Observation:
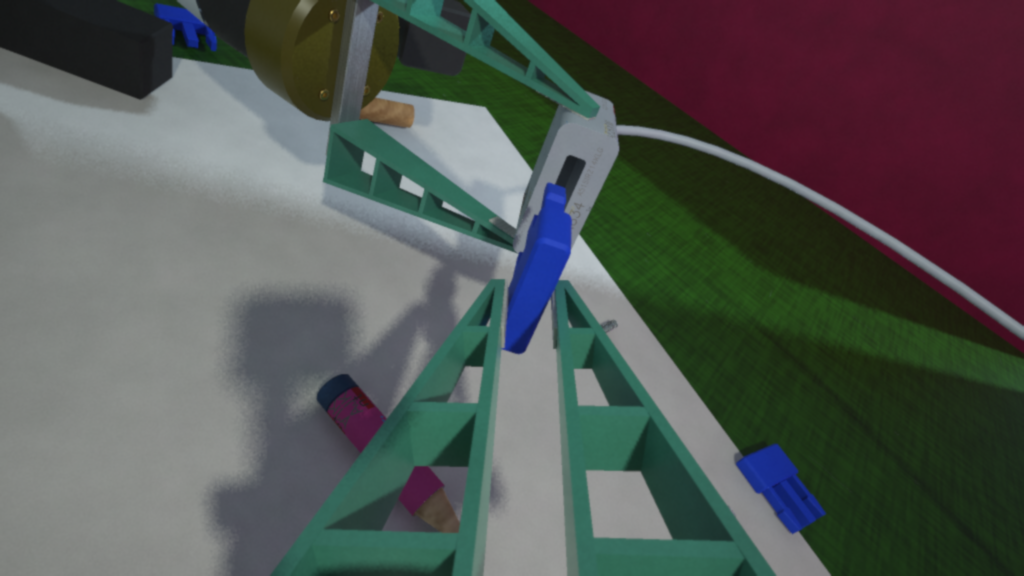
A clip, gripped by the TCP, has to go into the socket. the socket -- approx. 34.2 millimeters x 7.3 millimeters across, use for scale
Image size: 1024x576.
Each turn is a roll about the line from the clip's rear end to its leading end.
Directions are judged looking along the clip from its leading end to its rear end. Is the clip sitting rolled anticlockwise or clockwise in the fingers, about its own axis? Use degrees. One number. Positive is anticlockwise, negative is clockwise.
19.0
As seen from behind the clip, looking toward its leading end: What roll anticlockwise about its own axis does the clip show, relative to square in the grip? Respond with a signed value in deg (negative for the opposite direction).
-19.0
